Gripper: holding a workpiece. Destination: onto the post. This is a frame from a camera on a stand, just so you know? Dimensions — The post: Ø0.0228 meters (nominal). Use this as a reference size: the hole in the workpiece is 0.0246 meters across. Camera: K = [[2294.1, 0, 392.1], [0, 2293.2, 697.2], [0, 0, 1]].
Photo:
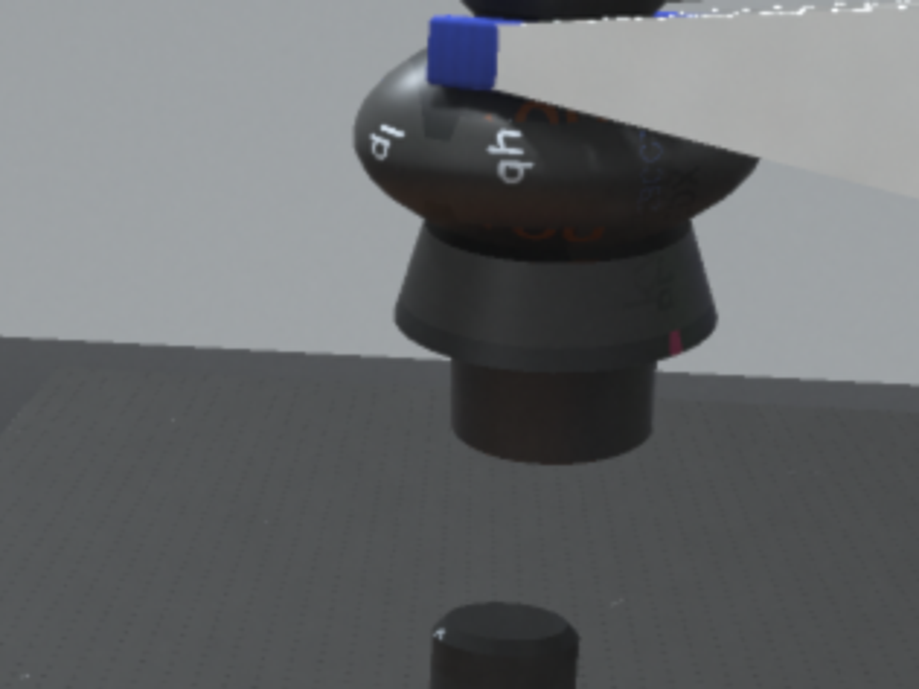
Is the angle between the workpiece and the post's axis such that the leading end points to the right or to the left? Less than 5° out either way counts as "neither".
neither
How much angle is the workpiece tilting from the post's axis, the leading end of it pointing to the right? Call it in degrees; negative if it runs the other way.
2
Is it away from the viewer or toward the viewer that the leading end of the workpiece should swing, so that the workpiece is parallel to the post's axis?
Toward
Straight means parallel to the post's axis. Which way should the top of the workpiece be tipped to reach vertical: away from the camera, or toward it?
away
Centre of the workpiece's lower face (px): (551,425)
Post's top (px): (506,620)
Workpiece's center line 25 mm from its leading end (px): (556,263)
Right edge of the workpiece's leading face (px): (653,427)
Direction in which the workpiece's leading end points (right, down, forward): [0.01, 0.87, 0.49]
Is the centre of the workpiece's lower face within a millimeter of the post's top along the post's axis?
No
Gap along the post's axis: 3.14 cm
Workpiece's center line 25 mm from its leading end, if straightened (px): (563,256)
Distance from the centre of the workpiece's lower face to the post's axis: 0.49 cm
